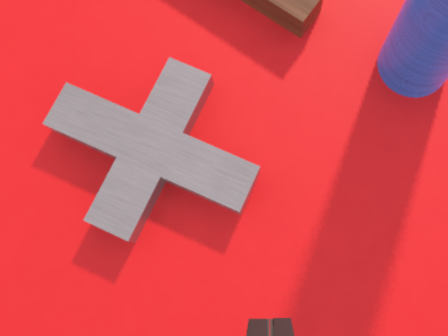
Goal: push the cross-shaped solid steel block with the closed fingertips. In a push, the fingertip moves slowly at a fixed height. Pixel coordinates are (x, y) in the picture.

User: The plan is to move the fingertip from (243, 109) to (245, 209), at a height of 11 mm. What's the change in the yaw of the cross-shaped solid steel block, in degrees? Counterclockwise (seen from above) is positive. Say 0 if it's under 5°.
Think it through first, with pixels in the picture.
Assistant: In the picture, it goes mostly down.
The center of mass is at (152, 148).
The push's line passes right of the center of mass.
Pushing down, right of the center of mass, turns it clockwise.
Answer: -26
